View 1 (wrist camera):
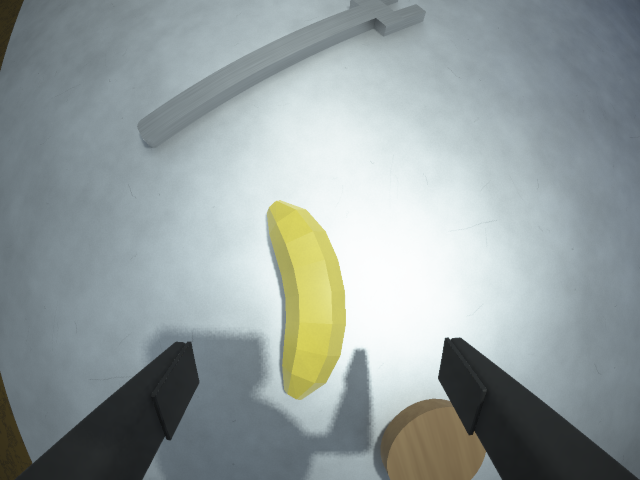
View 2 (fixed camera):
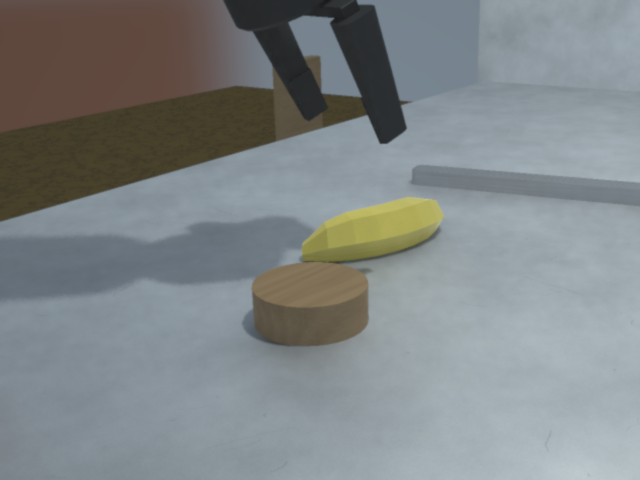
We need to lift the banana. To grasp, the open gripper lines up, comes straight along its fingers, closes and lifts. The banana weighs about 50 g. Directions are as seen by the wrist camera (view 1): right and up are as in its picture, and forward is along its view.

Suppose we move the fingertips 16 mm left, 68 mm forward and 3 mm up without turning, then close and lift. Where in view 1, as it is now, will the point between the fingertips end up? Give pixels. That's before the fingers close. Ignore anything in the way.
[288, 310]

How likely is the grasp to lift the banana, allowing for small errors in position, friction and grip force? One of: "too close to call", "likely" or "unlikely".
too close to call
